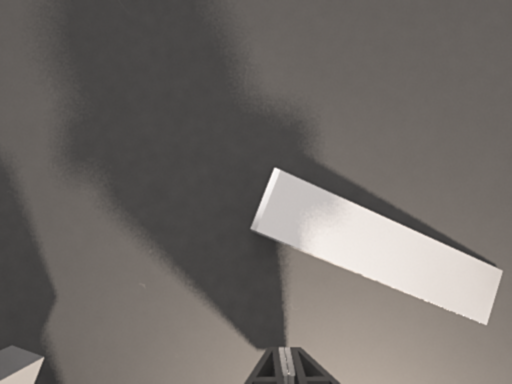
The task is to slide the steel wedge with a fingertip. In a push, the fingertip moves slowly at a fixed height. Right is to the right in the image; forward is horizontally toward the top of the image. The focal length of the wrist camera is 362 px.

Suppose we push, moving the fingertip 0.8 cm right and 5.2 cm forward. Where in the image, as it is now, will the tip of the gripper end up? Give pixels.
(304, 224)

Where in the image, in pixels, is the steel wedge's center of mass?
(349, 238)

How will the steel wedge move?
It slides, and turns clockwise by about 20° (seen from above).

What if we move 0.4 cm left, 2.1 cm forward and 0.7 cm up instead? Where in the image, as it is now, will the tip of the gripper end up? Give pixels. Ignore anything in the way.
(274, 312)
